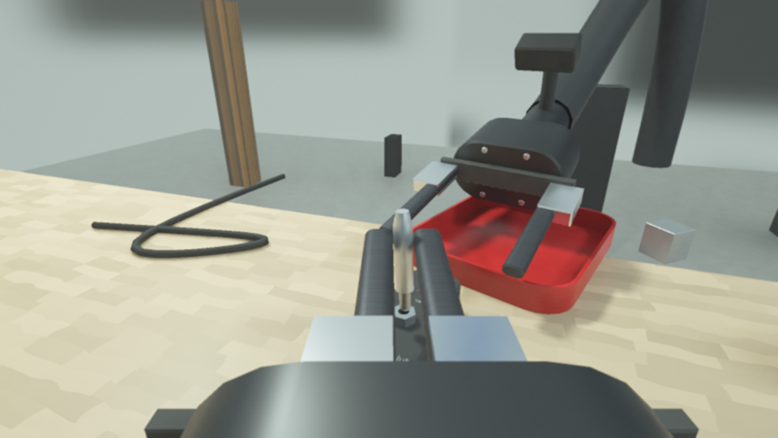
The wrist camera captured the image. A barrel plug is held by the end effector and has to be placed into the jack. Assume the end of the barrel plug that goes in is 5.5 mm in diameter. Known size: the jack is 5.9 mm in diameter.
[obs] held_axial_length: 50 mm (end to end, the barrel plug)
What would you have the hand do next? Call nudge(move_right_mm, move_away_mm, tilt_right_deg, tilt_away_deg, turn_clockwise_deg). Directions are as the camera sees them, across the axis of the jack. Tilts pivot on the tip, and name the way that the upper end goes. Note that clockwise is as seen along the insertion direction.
nudge(-0.8, 6.5, 2, -2, 0)
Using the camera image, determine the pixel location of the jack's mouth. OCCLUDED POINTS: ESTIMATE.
(403, 311)
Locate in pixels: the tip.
(405, 308)
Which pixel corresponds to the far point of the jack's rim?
(403, 307)
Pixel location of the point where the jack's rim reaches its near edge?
(403, 314)
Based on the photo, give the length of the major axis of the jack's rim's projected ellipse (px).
12
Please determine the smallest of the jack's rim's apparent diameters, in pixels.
7
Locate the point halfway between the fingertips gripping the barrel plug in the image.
(402, 236)
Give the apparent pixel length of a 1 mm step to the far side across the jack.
1.2
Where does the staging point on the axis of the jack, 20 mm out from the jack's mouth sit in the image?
(404, 277)
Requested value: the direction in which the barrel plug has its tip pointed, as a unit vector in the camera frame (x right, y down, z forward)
[0.04, 0.94, 0.35]
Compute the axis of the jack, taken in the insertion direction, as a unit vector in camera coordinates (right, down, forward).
[0.00, 0.92, 0.39]
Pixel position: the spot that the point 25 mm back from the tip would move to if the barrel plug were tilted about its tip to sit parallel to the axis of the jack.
(406, 263)
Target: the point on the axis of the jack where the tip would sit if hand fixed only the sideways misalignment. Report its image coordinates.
(403, 300)
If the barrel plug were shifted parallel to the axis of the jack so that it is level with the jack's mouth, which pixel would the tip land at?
(405, 319)
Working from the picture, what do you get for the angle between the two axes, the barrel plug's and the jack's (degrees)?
3
